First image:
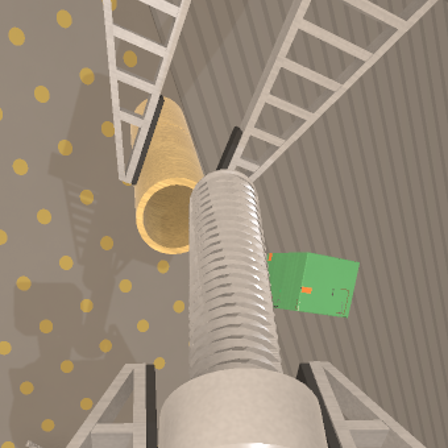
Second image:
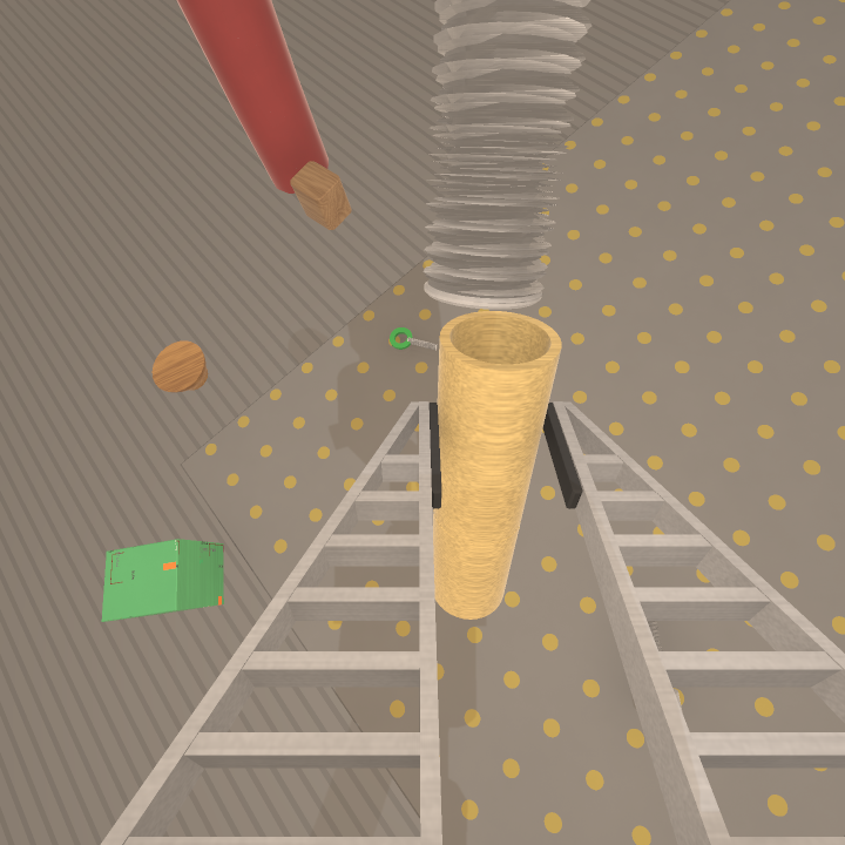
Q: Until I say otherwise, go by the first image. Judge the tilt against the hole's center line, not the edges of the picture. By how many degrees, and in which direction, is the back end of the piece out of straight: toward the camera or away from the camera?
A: 6.4°, away from the camera

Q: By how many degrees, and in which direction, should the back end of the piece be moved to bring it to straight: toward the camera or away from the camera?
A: 6.4°, toward the camera

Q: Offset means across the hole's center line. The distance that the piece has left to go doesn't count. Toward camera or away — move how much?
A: 6 mm away from the camera.

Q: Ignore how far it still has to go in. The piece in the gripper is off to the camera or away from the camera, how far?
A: To the camera, 6 mm.

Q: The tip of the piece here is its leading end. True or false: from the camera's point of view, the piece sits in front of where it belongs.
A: True

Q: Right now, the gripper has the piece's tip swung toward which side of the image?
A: Right

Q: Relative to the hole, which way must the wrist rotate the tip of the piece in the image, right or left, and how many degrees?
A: Left, 8.0 degrees

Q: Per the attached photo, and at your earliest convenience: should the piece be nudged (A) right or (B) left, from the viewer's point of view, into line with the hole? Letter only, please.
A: B

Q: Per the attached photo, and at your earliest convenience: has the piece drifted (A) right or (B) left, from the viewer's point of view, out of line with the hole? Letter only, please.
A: A
